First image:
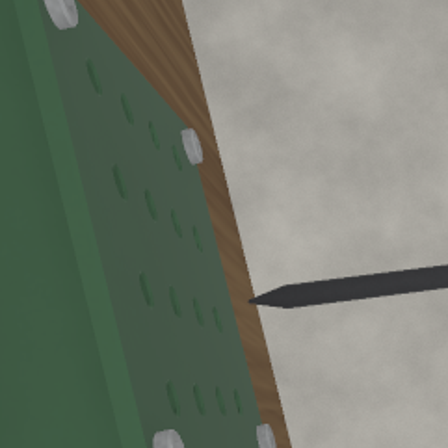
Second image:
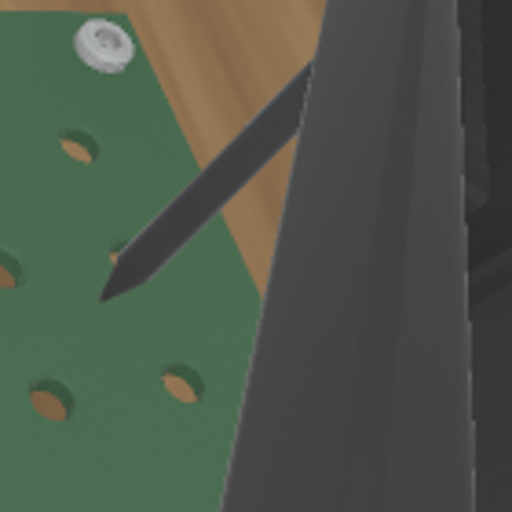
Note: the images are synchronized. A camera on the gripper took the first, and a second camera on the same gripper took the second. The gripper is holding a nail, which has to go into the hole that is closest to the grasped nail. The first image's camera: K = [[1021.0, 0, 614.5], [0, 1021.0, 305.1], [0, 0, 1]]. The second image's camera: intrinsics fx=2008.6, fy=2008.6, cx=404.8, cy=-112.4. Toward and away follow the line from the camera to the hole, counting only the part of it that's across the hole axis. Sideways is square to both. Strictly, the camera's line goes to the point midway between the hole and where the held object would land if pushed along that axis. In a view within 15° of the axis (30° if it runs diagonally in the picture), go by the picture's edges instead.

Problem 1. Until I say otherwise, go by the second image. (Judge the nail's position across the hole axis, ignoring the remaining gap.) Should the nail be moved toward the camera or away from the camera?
toward the camera

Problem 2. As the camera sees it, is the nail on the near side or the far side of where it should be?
the far side

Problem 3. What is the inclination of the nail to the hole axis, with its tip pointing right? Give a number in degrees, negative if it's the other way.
-7.3

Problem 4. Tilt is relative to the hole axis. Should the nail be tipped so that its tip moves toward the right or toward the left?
Its tip should move toward the right.

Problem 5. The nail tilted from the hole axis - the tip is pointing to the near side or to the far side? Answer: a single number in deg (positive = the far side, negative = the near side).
-3.3

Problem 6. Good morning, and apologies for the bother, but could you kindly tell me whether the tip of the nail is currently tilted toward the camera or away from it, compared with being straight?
Toward
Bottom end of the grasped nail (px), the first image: x=248, y=301
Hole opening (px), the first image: x=175, y=301
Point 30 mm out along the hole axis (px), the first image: x=404, y=246
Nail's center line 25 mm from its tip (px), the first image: x=436, y=277
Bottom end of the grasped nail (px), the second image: x=101, y=300
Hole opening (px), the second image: x=54, y=396
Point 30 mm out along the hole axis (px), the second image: x=221, y=165
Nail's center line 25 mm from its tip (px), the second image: x=283, y=118
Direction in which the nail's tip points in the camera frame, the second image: [-0.62, 0.64, 0.45]
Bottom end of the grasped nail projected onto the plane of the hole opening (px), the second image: x=58, y=359
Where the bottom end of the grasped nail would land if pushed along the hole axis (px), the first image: x=184, y=317

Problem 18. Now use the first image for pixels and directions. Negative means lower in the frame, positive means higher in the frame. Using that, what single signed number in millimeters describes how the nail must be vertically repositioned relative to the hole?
+2.2 mm

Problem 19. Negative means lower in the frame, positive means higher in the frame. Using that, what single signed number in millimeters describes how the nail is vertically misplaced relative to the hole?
-2.2 mm
